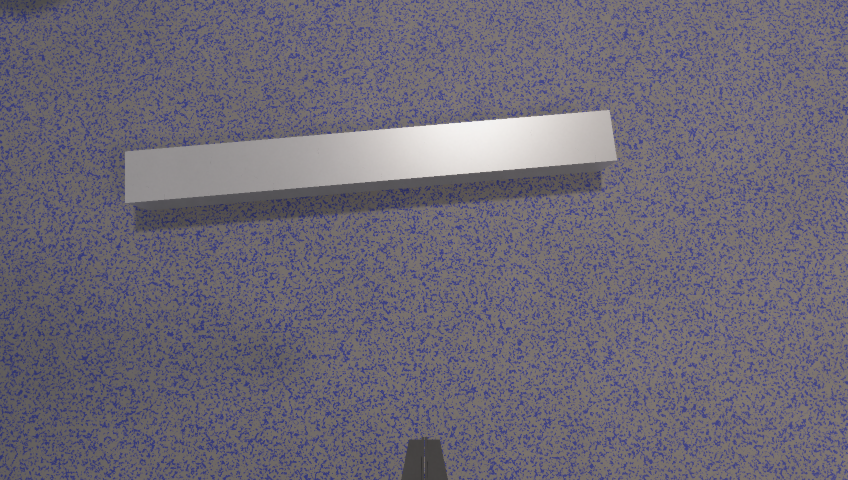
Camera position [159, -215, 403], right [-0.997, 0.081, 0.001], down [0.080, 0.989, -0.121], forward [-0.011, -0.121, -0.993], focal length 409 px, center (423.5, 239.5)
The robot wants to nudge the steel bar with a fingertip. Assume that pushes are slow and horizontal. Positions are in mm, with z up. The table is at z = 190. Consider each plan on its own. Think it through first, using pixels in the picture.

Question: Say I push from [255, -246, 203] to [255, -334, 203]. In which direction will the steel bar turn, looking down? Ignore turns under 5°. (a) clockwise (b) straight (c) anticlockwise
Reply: Center of mass: [373, 161]
Path: [224, 244] to [219, 74]
Looking along the push, its line passes 76 mm left of the center of mass.
Pushing on the left turns it clockwise.
Answer: a

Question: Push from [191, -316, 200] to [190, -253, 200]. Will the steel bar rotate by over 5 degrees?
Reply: Center of mass: [373, 161]
Path: [346, 100] to [355, 219]
Looking along the push, its line passes 11 mm right of the center of mass.
Pushing on the right turns it counterclockwise.
Answer: Yes.

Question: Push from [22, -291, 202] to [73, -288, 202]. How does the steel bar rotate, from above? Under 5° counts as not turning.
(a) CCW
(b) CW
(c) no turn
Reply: Center of mass: [373, 161]
Path: [676, 120] to [579, 133]
The line of the push goes through the center of mass.
That leaves almost no lever to turn it.
Answer: c
